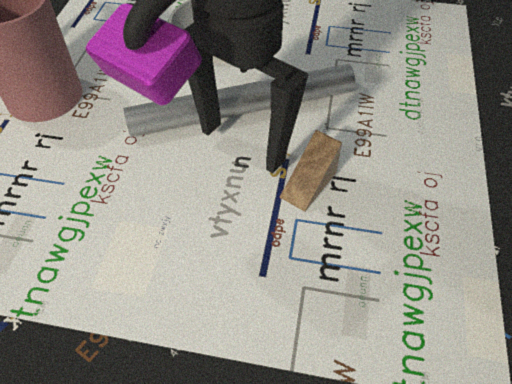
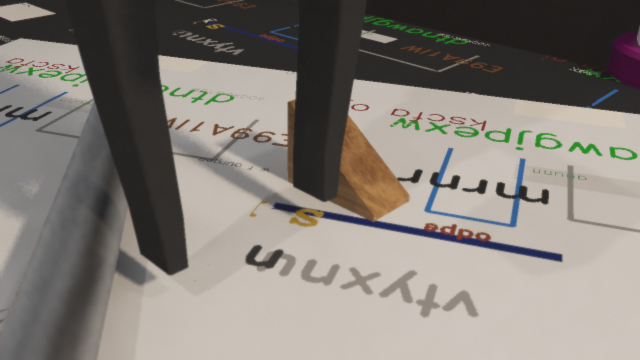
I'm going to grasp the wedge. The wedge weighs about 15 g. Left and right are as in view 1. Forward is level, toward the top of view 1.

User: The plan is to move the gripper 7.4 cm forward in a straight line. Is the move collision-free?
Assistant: No
